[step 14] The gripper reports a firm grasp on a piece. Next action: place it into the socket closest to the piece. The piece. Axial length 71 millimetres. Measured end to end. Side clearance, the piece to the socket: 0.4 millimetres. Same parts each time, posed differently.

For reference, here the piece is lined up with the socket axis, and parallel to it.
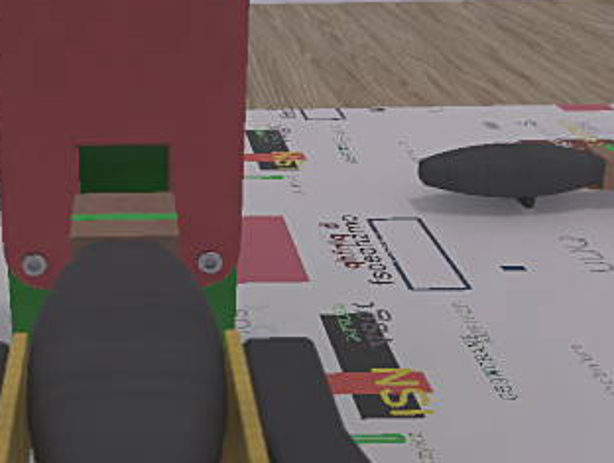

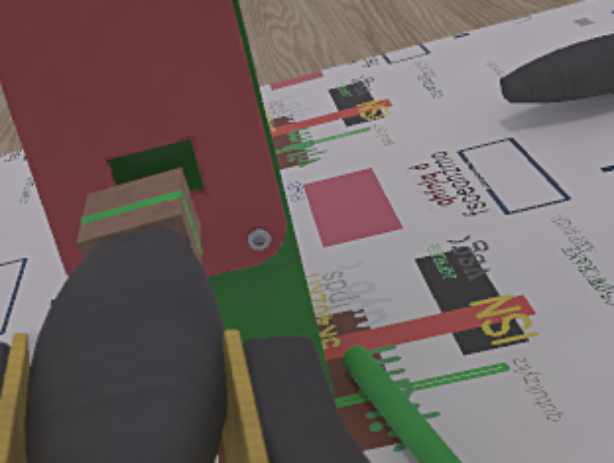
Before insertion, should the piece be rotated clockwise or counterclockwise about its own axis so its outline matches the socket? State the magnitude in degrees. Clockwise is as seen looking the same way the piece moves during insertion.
2 degrees clockwise
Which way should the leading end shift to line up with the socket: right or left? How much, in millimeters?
2 mm right
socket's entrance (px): (155,177)
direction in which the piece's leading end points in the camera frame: [0.06, -0.43, 0.90]
